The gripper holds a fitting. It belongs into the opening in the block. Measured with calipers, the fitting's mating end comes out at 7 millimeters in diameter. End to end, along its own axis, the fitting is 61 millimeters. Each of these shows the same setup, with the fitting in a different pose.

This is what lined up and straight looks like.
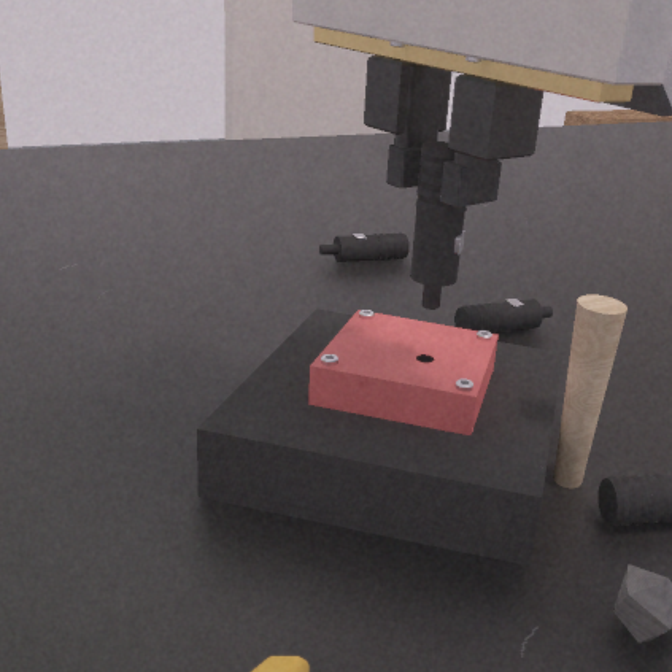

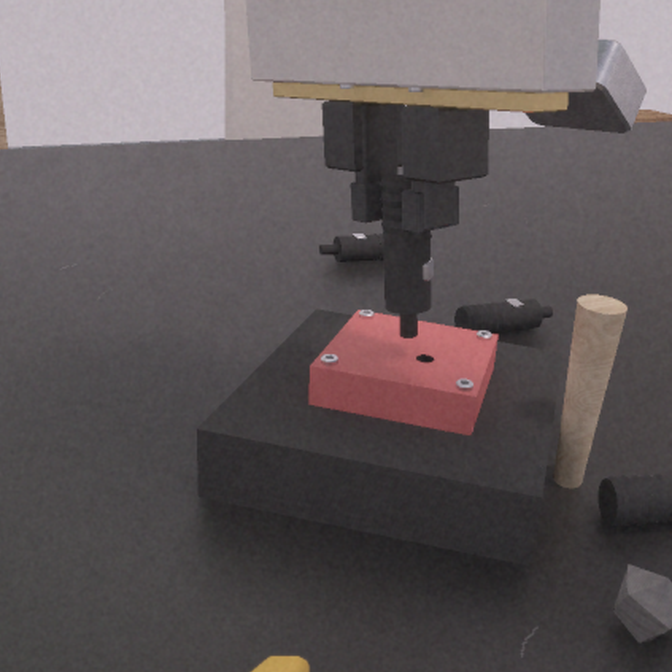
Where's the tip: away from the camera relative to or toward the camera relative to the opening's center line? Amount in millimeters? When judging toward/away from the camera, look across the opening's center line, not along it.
away, 1 mm

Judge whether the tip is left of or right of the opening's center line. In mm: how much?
left, 7 mm
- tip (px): [408, 335]
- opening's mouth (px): [425, 358]

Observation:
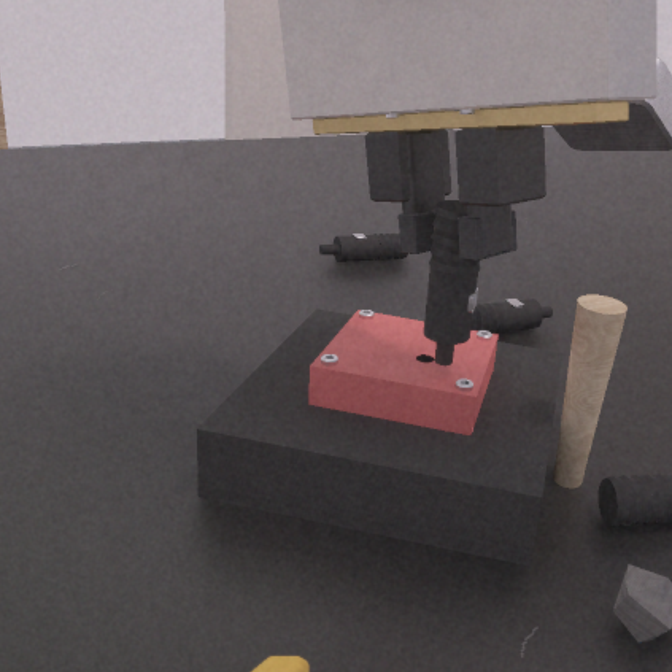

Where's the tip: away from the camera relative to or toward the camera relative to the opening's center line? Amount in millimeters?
toward, 8 mm

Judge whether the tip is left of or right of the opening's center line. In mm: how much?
right, 7 mm
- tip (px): [443, 361]
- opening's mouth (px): [425, 358]

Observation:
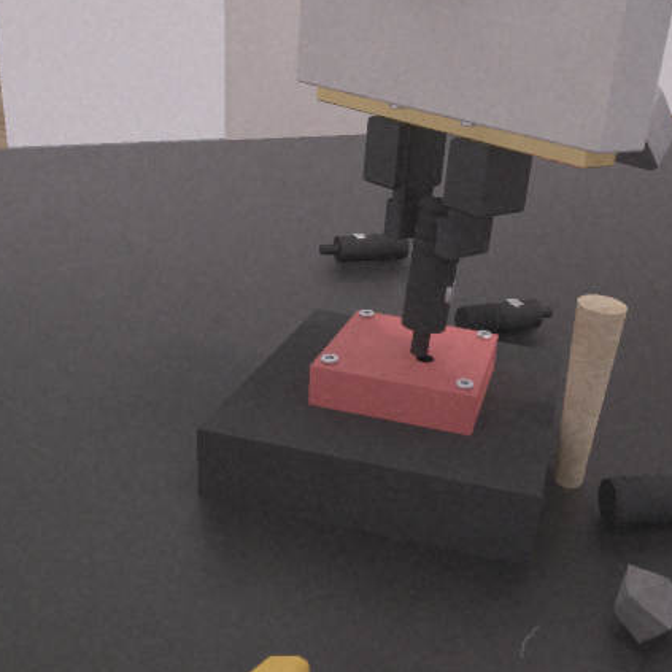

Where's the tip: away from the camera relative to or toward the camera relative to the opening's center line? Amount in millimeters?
away, 2 mm

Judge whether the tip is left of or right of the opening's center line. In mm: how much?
left, 3 mm
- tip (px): [418, 353]
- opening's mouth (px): [425, 358]

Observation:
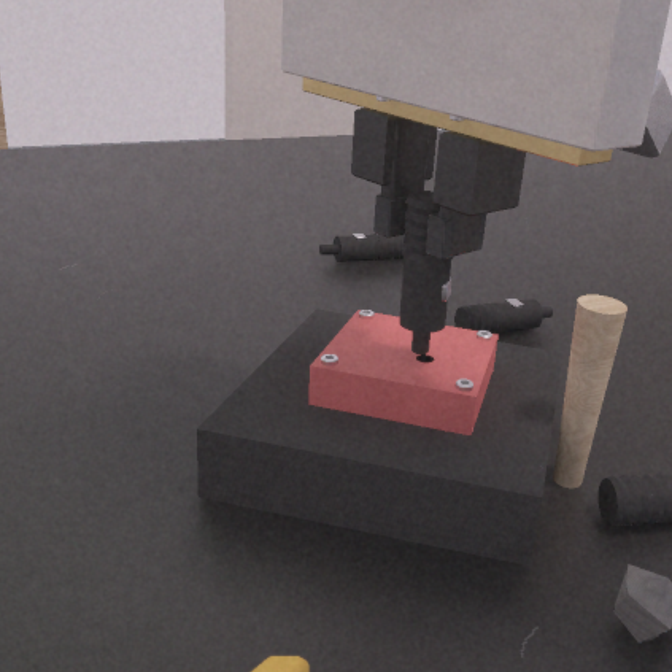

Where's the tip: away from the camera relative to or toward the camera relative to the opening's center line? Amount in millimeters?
toward, 2 mm

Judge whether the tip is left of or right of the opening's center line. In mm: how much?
left, 2 mm
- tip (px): [420, 350]
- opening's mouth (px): [425, 358]

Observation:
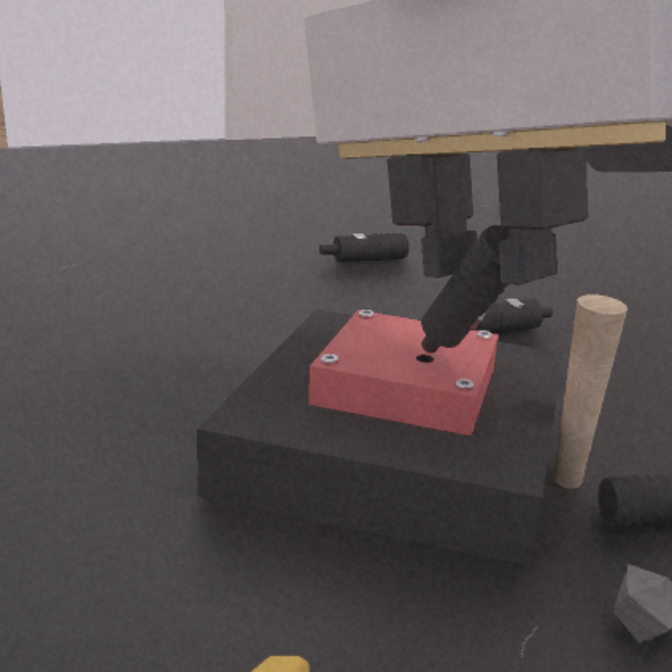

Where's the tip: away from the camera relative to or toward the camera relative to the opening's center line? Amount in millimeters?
away, 1 mm

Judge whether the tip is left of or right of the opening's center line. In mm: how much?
right, 1 mm
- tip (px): [428, 346]
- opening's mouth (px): [425, 358]

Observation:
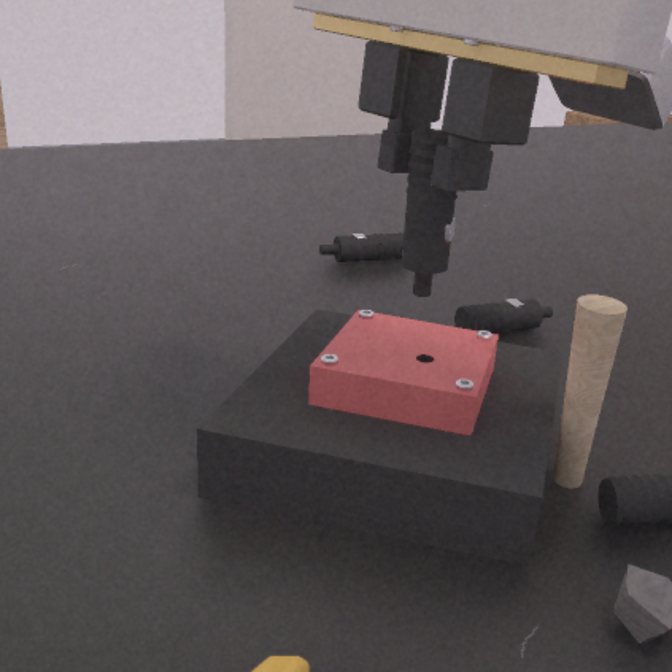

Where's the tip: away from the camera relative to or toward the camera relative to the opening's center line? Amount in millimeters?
away, 2 mm

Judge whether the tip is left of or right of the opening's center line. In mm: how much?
left, 4 mm
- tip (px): [421, 294]
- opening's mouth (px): [425, 358]
